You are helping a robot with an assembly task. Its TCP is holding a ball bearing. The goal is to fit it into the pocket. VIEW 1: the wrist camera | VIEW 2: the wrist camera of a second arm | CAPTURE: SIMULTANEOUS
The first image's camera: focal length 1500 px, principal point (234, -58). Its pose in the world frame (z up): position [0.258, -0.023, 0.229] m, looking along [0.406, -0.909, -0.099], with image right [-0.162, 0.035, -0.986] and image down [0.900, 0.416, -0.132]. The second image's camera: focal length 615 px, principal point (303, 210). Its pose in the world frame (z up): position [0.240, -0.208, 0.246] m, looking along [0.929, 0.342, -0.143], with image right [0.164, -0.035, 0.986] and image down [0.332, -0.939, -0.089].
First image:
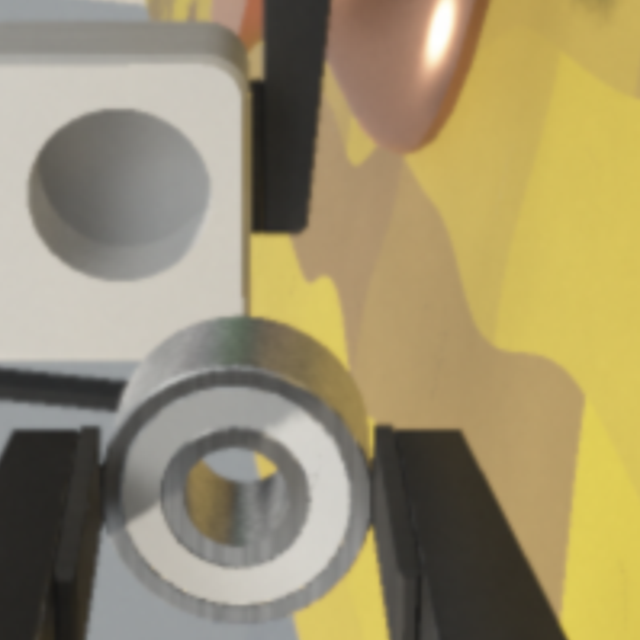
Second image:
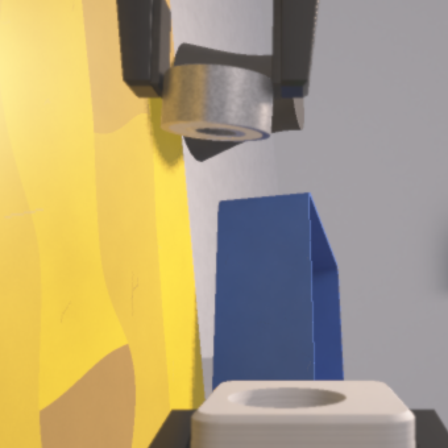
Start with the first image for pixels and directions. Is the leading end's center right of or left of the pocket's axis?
right
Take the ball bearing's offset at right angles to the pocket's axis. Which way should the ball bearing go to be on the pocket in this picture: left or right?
left
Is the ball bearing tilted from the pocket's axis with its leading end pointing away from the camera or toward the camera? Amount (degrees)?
away, 4.2 degrees
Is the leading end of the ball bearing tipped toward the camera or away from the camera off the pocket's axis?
away
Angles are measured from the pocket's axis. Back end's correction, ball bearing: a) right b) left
a
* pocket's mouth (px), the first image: (119, 196)
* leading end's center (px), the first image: (243, 436)
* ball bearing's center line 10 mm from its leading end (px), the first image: (237, 484)
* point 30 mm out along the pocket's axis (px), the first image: (100, 288)
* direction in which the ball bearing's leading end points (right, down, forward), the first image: [0.06, -0.13, 0.99]
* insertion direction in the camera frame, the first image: [0.00, -0.21, 0.98]
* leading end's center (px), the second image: (216, 132)
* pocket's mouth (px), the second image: (287, 396)
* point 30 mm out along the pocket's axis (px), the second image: (287, 259)
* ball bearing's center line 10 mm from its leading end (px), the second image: (219, 89)
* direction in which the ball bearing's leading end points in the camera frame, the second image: [-0.06, 1.00, -0.05]
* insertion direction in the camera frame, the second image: [0.00, 0.99, -0.13]
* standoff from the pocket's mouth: 59.9 mm
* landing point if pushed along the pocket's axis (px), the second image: (211, 395)
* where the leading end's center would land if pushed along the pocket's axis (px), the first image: (240, 210)
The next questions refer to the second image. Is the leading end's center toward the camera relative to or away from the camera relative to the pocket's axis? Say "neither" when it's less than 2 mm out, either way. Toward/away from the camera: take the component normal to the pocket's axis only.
away
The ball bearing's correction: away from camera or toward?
Toward the camera.
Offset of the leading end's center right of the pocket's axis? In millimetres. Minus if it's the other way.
-16.7
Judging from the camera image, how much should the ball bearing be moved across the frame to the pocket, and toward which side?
16.7 mm toward the right
